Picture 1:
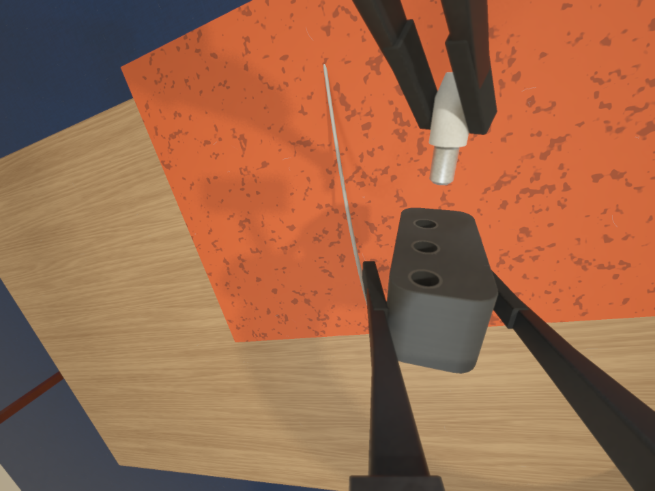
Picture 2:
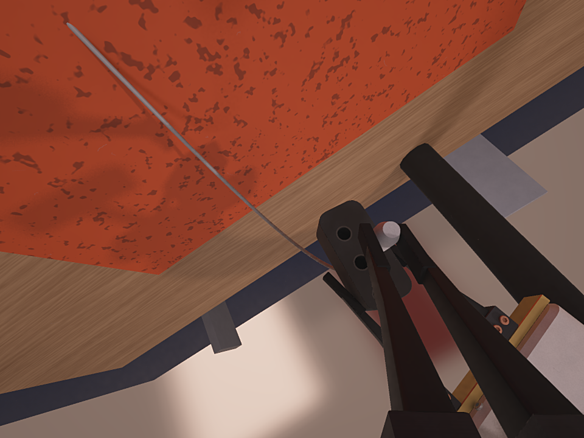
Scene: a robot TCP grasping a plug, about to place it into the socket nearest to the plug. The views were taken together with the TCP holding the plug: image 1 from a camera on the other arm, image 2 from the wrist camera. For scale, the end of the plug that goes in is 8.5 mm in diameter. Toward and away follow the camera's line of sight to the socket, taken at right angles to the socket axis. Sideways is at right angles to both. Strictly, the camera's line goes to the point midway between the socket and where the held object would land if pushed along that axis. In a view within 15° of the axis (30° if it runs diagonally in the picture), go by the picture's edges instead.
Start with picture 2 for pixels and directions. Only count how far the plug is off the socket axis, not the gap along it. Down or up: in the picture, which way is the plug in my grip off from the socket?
up
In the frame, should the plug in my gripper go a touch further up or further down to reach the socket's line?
down
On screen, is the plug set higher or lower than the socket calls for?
higher
